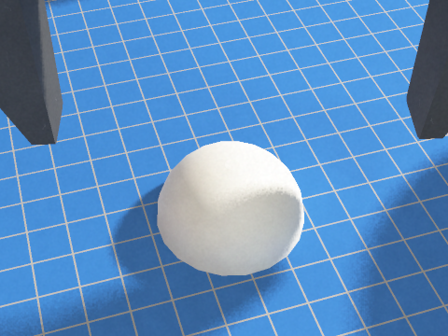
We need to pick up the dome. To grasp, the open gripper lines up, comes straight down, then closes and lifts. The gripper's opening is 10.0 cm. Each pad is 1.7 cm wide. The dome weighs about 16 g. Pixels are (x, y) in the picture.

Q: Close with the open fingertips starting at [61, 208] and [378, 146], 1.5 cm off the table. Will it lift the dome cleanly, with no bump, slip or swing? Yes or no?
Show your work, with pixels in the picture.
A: Way in: clear.
The fingers overlap it by 0.8 cm from their tips.
They meet a corner or a slope.
That's too steep for friction to hold.
Answer: No
